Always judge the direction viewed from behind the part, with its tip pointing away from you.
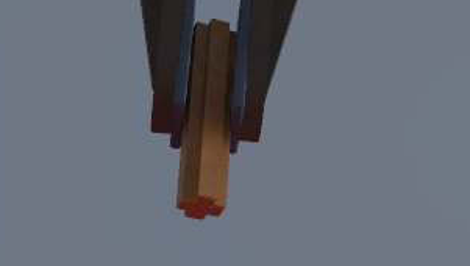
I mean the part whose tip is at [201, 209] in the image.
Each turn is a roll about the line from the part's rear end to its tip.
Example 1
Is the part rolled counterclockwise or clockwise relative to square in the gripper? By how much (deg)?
counterclockwise, 15°
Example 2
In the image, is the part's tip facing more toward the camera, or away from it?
toward
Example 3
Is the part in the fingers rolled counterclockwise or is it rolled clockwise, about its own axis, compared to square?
counterclockwise
